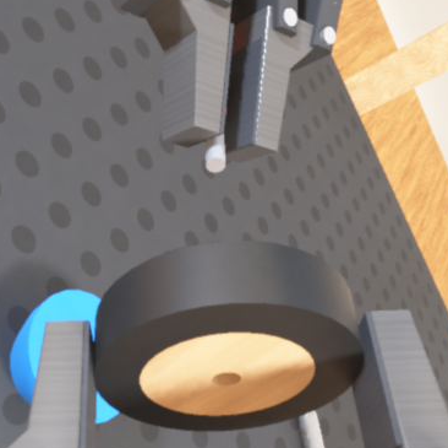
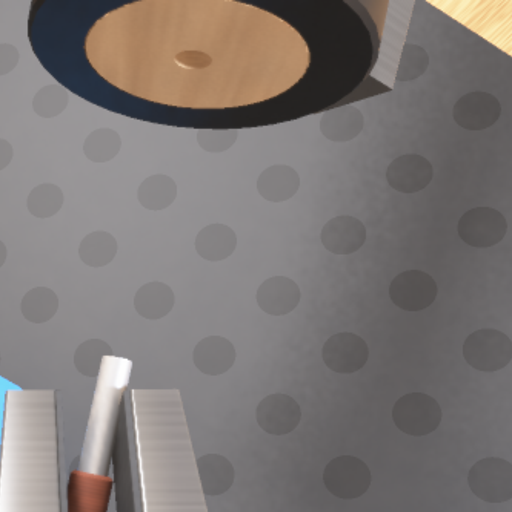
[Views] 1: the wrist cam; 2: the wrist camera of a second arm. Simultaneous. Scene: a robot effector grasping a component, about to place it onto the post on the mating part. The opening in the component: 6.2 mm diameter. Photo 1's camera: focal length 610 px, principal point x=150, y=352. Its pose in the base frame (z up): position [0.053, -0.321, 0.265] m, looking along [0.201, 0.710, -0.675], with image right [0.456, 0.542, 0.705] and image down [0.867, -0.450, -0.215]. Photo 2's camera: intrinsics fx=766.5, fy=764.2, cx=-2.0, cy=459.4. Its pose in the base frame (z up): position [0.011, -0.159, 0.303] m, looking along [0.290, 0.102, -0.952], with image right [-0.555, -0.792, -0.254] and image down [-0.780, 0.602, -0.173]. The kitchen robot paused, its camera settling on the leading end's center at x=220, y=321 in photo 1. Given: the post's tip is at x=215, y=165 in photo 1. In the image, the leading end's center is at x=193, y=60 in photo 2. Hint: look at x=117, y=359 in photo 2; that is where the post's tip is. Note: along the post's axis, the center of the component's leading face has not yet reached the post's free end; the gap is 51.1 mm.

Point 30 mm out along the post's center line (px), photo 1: x=219, y=252
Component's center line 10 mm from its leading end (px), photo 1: x=224, y=360
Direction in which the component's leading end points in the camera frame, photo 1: [-0.02, -0.86, 0.50]
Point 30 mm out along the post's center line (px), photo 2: x=155, y=185
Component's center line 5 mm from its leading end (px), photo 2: x=198, y=29
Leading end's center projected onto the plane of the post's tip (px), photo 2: x=127, y=360
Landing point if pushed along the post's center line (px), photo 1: x=213, y=159
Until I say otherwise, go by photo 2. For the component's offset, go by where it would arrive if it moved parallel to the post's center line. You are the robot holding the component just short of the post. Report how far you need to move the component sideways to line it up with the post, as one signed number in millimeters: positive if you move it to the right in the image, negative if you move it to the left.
-1.7 mm
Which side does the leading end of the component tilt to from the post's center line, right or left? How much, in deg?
Right, 2°
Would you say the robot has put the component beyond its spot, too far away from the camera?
No
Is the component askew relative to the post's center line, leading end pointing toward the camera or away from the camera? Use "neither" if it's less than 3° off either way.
neither
